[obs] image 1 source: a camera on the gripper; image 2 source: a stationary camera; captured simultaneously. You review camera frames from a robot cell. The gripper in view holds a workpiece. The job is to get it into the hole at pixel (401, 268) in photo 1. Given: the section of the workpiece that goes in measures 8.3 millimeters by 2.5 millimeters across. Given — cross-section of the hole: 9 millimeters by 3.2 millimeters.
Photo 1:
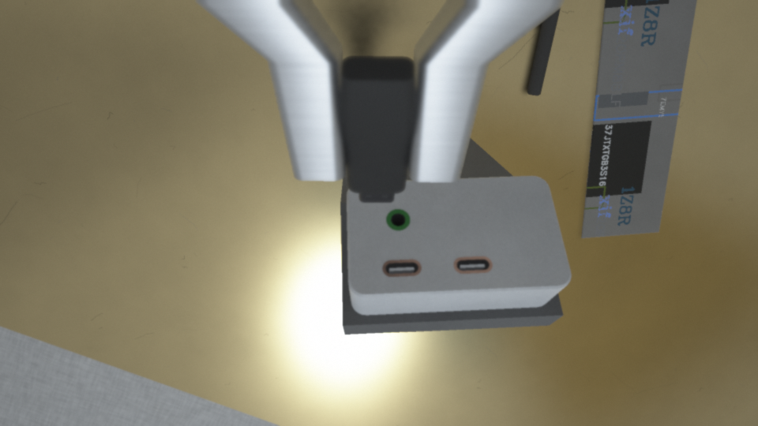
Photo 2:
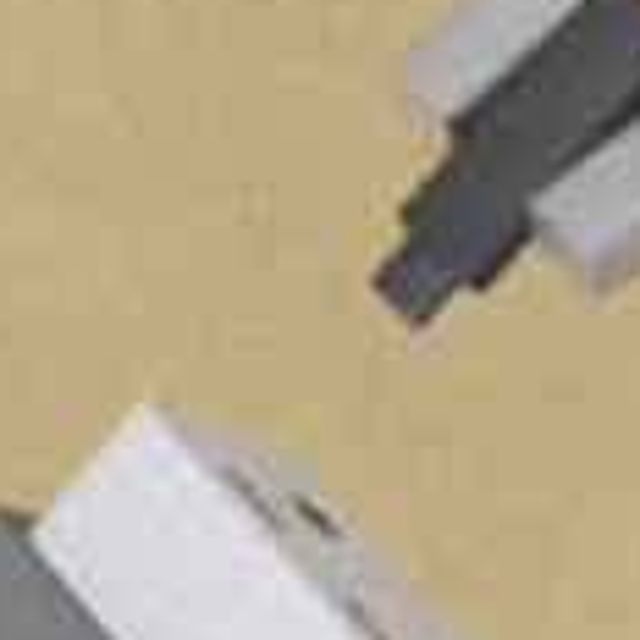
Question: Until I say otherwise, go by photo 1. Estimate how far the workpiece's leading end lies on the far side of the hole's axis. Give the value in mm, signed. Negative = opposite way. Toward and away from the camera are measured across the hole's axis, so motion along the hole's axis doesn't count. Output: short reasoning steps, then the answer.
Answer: Photo 1: tip at [376, 198], hole at [401, 268]
Photo 2: tip at [393, 306], hole at [253, 498]
Let g be the gap along the axis, d the offset away from photo 1's camera, and s the offset to the right in photo 1
s ≈ -7.7 mm
In photo 1 it looks 15.1 mm out along the axis: 0.35 g + 0.93 d + 0.08 s = 15.1
In photo 2 it looks 24.4 mm out along the axis: 0.98 g + 0.18 d - 0.11 s = 24.4
Solving: g = 22.5 mm, d = 8.4 mm
So: 8.4
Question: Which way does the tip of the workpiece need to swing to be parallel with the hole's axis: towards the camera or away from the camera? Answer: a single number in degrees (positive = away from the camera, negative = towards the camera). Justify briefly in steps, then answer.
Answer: If it were straight, the workpiece would be seen about 29° from end-on
It's seen about 29° from end-on
Its rear end leans 29 - 29 = 0°
So: 0
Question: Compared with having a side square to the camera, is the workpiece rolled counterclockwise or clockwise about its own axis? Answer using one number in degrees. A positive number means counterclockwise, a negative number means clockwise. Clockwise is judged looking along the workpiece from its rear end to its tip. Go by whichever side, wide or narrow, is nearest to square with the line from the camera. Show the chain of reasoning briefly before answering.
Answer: Across its tip, its midline runs from [359, 198] to [394, 198]
Square to the camera, that would run from [359, 198] to [394, 198]
So it's rolled about 0°
So: 0
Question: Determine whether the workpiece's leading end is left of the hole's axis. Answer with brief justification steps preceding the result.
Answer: Tip at [376, 198], hole at [401, 268]
Gap along the axis ≈ 22.6 mm
Pushed straight in, it lands at [376, 237]
Its miss has a component of 28.0 px left
Scale that way ≈ 3.65 px/mm
Offset = 28.0 / 3.65 = 7.7 mm
So: yes
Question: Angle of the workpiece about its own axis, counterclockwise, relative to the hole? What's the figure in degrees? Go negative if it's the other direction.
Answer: -3
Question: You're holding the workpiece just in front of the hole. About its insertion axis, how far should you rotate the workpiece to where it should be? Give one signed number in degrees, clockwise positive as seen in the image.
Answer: -3°
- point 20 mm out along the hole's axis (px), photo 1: [406, 237]
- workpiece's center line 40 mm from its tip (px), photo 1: [378, 76]
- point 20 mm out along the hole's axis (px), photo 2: [381, 352]
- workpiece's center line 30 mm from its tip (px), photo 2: [582, 89]
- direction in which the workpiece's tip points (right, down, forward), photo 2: [-0.64, 0.76, 0.12]
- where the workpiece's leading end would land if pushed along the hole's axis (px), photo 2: [252, 467]
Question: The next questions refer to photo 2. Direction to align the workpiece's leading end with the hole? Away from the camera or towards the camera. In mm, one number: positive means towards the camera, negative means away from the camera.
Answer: 11.1
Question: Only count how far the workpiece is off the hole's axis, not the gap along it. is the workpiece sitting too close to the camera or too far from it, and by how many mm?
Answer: too far from the camera, 11.1 mm
